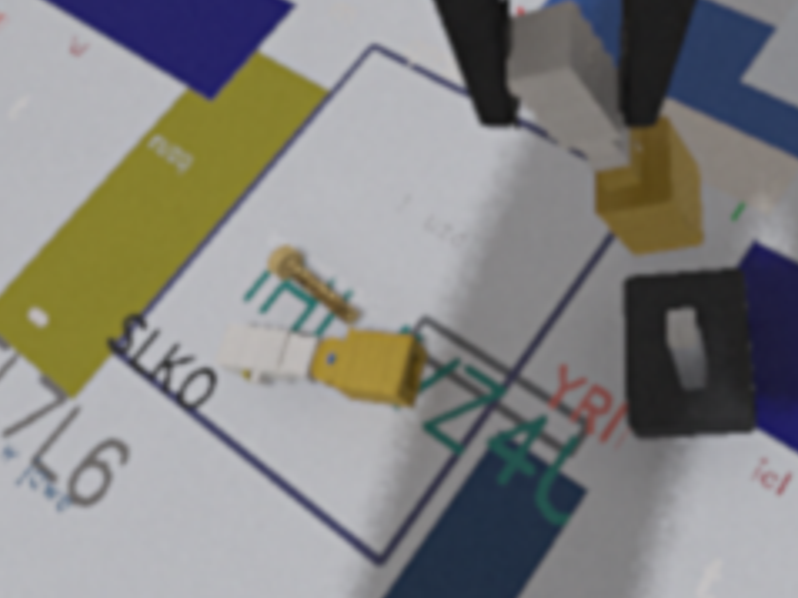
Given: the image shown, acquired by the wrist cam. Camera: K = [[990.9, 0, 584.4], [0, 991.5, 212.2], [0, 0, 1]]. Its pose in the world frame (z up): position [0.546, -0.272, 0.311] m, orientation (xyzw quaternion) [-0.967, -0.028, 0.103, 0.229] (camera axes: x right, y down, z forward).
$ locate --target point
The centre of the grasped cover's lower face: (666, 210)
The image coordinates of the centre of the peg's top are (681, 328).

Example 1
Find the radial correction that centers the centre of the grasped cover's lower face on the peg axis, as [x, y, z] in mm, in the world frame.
[-1.4, -7.9, 0.0]
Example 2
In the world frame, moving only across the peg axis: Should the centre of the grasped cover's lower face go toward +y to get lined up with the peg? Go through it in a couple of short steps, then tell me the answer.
Move to the right ≈ -3.7 mm, along [0.95, 0.30, 0.00]
Move further from the camera ≈ -7.2 mm, along [-0.30, 0.95, 0.00]
y: -3.7 × 0.3 + -7.2 × 0.95 = -8.0 mm
Answer: no
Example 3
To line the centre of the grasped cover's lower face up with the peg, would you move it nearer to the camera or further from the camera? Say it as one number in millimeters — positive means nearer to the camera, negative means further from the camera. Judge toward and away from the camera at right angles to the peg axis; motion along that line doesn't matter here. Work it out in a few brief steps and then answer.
Leading end at (666, 210), peg at (681, 328)
Gap along the axis ≈ 51.5 mm
Pushed straight on, it lands at (688, 299)
Its miss has a component of 25.8 px further from the camera
Scale that way ≈ 3.61 px/mm
Offset = 25.8 / 3.61 = 7.1 mm
Answer: 7.1
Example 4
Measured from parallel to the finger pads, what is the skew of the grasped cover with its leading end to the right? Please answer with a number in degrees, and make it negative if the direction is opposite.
22
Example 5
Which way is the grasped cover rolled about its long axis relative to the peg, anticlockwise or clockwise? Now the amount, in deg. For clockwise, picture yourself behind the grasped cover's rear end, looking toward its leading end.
0°
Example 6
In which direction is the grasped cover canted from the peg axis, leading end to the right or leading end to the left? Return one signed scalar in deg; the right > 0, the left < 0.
11
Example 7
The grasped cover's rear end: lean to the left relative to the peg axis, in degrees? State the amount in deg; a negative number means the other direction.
11
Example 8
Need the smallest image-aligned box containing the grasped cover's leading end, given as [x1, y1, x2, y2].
[630, 164, 704, 257]
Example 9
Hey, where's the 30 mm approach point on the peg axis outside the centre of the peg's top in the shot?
(668, 283)
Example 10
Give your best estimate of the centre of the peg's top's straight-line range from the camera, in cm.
25.8 cm
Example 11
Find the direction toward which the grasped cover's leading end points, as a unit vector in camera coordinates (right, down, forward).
[0.38, 0.41, 0.83]
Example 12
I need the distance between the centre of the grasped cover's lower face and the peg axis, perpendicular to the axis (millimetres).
8.1
